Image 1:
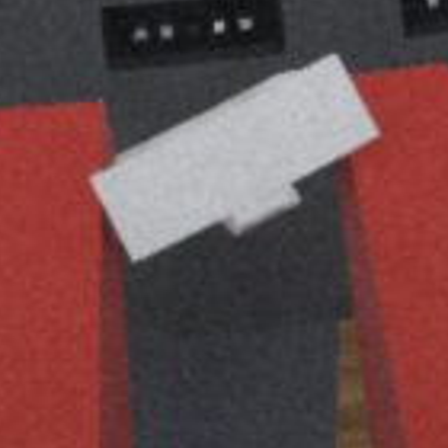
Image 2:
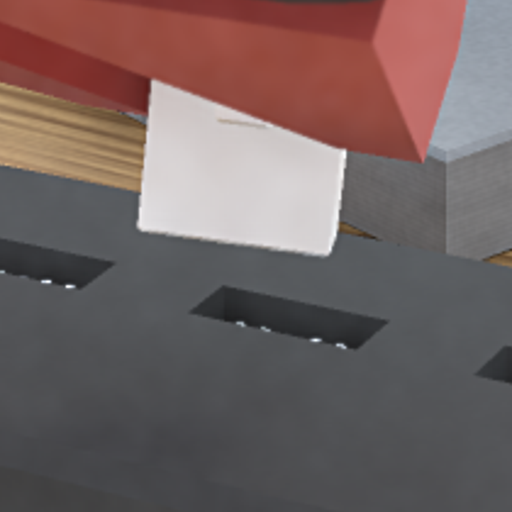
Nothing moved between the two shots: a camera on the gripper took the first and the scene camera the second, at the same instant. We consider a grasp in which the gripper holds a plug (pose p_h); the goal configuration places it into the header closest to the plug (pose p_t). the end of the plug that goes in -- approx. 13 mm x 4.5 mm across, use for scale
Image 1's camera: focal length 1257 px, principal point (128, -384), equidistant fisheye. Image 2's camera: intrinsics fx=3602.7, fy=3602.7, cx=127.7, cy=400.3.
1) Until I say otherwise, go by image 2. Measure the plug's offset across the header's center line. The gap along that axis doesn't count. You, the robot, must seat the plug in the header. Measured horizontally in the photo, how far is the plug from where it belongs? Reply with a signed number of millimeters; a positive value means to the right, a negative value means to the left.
-3.3 mm

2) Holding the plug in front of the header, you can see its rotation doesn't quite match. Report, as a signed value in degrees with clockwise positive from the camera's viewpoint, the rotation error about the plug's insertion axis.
-21 degrees

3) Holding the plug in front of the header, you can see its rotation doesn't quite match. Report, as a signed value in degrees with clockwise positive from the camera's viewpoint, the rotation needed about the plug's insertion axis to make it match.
+21 degrees

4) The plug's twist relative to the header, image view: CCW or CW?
CCW

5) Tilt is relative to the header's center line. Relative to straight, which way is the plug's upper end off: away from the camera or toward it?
Its upper end is off away from the camera.

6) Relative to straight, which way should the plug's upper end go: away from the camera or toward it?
Its upper end should go toward the camera.

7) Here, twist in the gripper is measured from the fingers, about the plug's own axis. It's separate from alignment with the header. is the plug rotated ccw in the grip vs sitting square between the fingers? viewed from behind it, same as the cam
yes

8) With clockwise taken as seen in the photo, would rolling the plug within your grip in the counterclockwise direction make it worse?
Yes

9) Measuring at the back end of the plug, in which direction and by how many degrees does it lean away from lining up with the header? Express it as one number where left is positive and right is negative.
-8°

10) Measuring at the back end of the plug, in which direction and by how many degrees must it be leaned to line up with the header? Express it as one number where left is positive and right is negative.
+8°

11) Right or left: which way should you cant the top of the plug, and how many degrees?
Left, 8 degrees

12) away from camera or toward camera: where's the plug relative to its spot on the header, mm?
toward camera, 6.2 mm
